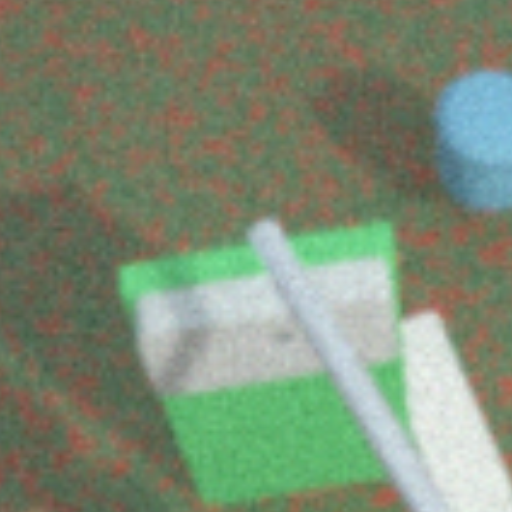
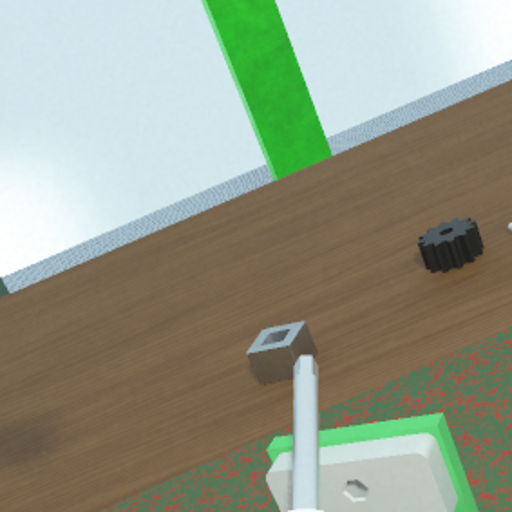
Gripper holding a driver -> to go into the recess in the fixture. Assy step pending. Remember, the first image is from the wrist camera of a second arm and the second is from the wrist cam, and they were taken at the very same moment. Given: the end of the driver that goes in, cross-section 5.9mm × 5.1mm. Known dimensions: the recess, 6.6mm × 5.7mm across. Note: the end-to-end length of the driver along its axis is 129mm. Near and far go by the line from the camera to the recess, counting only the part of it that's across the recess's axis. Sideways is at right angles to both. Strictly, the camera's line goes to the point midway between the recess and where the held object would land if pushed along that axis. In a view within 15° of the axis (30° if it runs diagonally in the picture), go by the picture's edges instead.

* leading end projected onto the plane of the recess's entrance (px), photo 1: [260, 220]
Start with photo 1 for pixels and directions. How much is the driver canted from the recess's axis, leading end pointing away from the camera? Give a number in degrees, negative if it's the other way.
-0.3
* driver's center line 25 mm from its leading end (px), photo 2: [306, 413]
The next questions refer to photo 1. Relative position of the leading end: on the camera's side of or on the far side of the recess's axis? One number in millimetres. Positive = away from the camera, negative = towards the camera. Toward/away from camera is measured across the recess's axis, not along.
-40.7
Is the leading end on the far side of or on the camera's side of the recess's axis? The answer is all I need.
camera's side
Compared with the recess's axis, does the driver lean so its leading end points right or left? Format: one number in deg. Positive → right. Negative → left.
-20.2
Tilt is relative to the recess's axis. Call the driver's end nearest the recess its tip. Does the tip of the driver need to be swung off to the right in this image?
Yes.
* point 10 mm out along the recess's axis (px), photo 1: [279, 386]
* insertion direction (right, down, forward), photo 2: [0.30, -0.61, 0.73]
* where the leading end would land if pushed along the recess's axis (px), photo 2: [308, 360]
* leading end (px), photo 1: [261, 229]
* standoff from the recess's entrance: 2.0 mm
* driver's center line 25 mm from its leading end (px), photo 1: [329, 342]
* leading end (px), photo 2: [306, 364]
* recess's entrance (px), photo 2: [355, 490]
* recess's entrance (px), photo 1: [274, 340]
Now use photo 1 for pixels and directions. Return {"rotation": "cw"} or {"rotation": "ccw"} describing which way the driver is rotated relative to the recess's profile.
{"rotation": "cw"}
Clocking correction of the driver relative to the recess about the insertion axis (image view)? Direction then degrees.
CCW 20.8 deg
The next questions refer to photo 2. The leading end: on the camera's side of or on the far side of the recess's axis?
camera's side
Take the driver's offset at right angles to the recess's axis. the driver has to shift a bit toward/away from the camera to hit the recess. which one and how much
away, 30.3 mm
